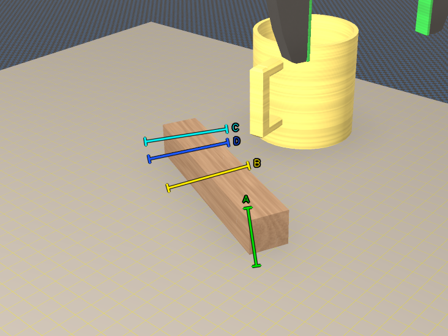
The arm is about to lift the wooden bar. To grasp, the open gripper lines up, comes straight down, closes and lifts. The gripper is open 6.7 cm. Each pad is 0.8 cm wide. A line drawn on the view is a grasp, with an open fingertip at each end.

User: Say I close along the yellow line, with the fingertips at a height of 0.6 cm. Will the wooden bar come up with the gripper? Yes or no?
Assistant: Yes
